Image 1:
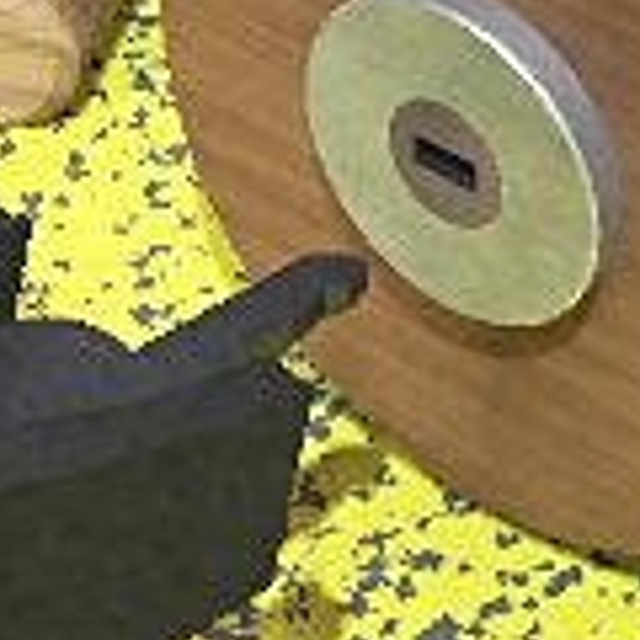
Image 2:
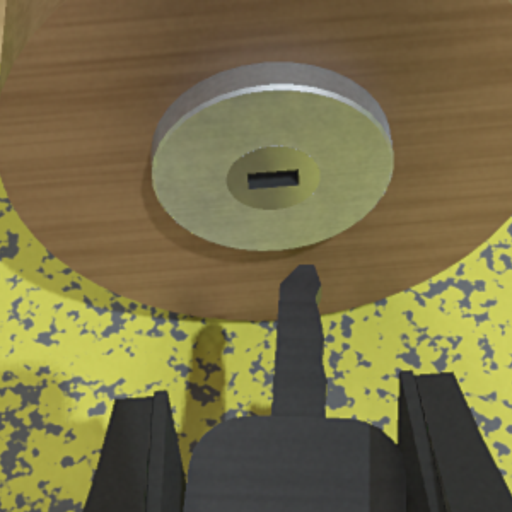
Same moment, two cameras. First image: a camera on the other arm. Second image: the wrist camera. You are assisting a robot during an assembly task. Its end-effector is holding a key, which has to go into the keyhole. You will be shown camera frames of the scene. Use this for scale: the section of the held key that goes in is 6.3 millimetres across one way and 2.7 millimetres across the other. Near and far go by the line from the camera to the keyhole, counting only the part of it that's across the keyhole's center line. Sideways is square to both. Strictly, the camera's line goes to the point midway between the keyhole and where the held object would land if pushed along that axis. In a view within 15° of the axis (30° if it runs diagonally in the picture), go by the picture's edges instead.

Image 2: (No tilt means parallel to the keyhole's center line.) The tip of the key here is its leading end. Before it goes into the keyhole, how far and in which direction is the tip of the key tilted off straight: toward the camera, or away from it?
4° away from the camera

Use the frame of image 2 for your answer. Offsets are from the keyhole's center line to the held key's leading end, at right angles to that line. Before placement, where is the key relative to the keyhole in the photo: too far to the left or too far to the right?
It's too far to the right.

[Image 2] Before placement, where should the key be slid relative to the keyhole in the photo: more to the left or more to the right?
It should be slid more to the left.

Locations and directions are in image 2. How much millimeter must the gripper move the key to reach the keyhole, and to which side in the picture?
3.1 mm to the left

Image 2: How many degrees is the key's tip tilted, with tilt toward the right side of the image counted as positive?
7°

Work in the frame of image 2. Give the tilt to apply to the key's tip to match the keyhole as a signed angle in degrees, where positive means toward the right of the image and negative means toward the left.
-7°
